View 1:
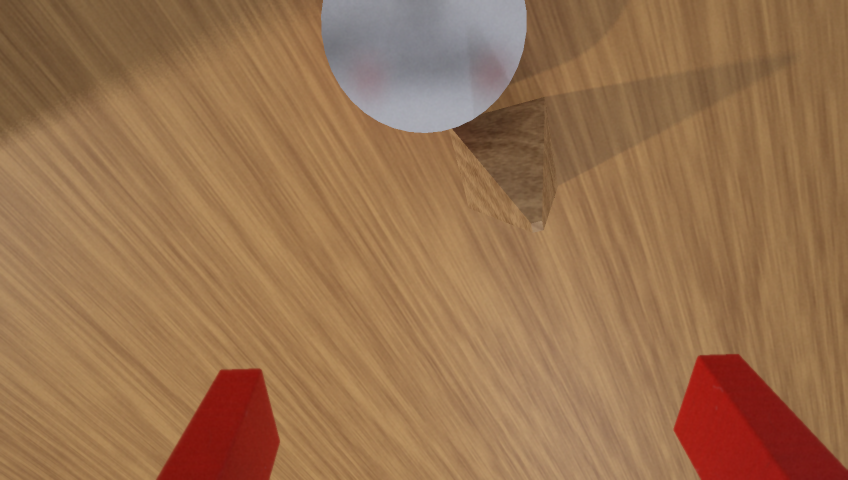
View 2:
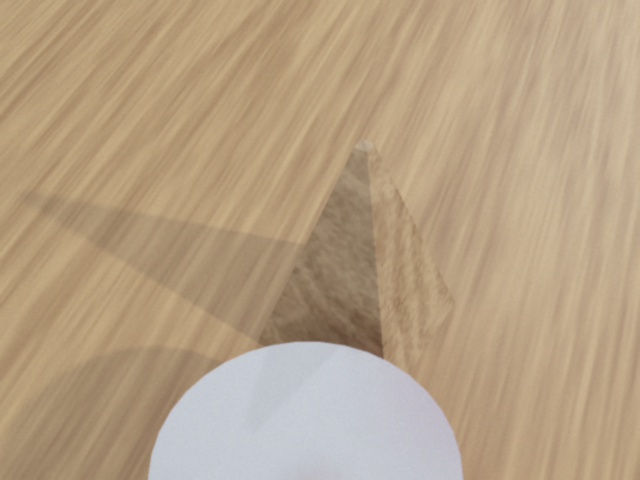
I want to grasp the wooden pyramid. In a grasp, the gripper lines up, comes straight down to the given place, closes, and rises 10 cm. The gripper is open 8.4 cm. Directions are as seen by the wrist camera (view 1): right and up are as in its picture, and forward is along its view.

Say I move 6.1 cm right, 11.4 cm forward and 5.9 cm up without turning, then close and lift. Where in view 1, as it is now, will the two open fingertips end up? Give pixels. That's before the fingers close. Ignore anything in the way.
[491, 183] and [683, 178]

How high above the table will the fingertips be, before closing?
5.6 cm

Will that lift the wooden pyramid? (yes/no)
yes

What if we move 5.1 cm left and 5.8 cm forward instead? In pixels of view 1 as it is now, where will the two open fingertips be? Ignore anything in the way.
[167, 346] and [429, 338]

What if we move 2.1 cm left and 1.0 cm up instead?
[167, 358] and [580, 346]
